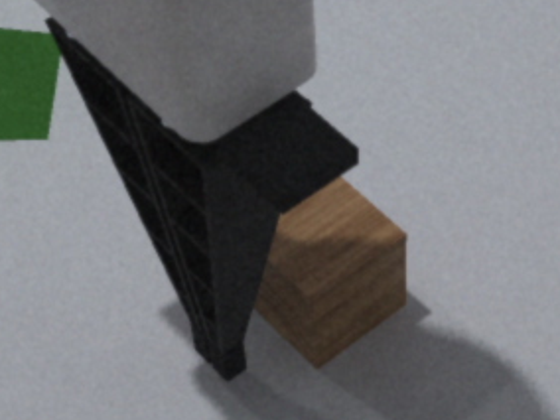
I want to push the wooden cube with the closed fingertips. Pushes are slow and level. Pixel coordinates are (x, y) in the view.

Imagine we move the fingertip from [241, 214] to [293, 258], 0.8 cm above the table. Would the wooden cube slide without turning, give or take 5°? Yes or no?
Yes
